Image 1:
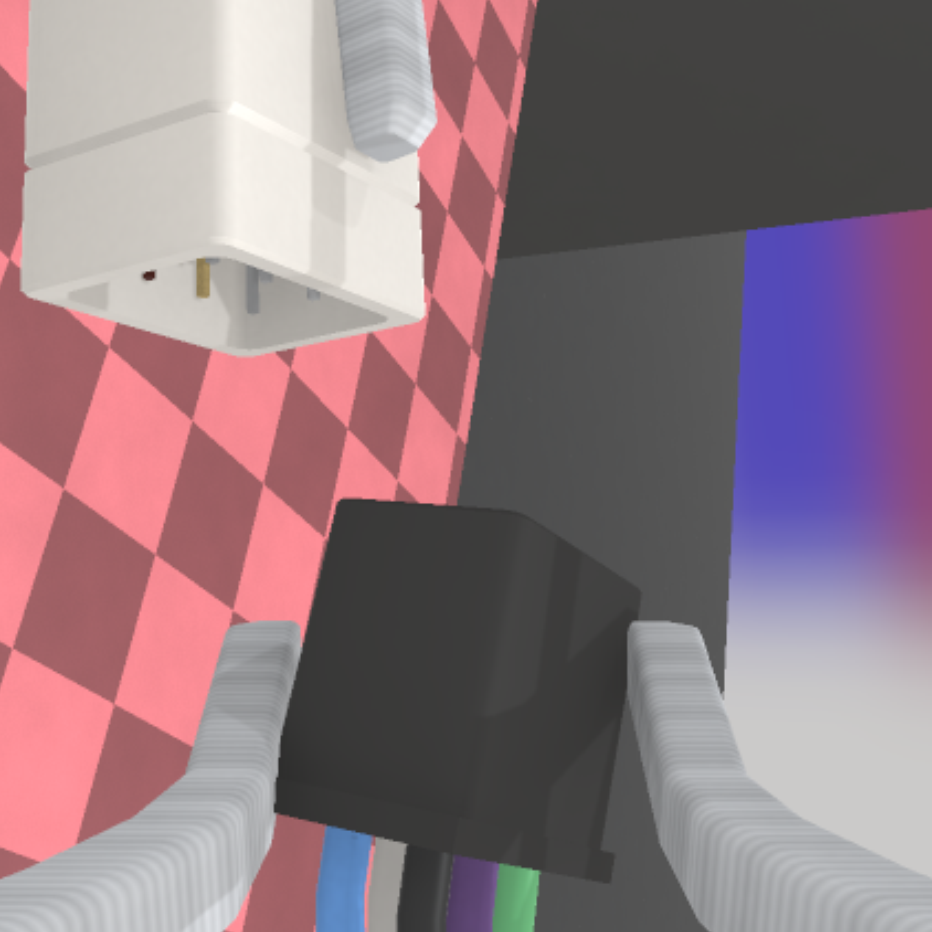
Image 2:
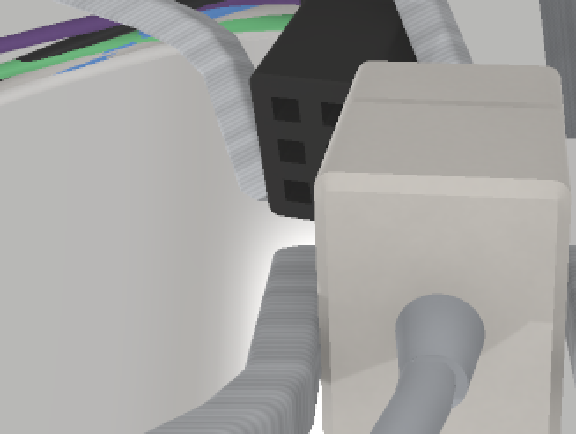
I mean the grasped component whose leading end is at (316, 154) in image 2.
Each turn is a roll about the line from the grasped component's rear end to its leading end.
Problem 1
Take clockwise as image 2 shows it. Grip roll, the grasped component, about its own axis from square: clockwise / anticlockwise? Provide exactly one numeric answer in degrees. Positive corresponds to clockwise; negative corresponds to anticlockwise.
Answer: 30
